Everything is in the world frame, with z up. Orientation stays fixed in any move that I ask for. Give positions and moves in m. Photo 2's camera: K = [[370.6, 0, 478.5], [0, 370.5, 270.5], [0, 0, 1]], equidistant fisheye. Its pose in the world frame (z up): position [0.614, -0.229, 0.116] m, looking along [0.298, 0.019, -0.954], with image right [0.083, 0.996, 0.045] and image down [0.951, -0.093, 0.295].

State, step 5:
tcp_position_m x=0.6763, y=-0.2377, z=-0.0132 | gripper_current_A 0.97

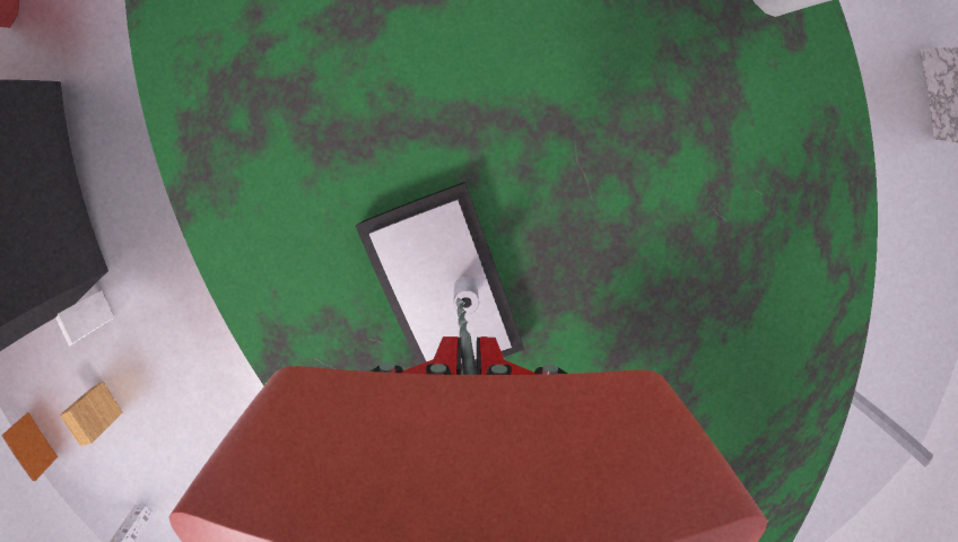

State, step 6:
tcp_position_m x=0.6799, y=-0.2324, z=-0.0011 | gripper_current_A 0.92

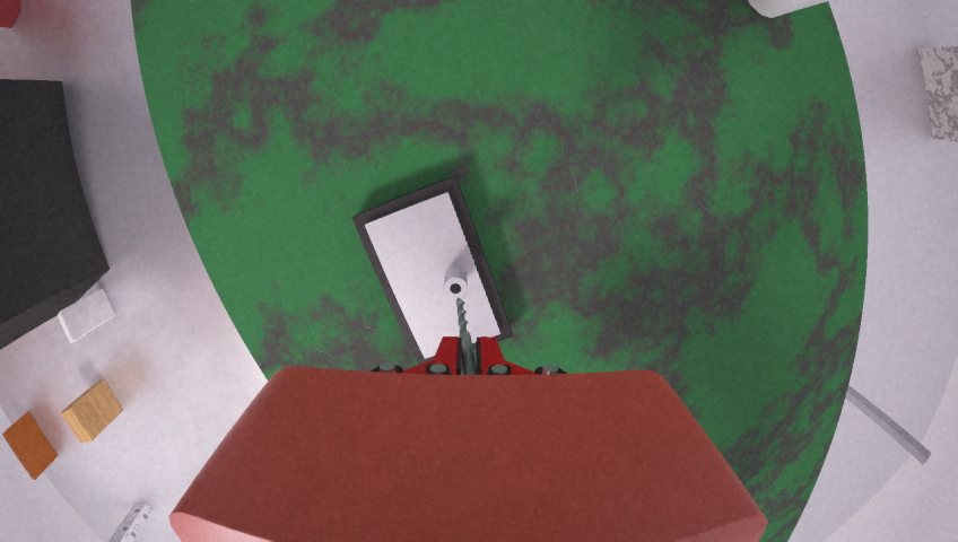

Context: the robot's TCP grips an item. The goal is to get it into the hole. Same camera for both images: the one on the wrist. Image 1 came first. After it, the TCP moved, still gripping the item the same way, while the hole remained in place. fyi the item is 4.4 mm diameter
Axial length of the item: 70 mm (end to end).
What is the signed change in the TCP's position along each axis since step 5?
x=0.0036, y=0.0053, z=0.0121
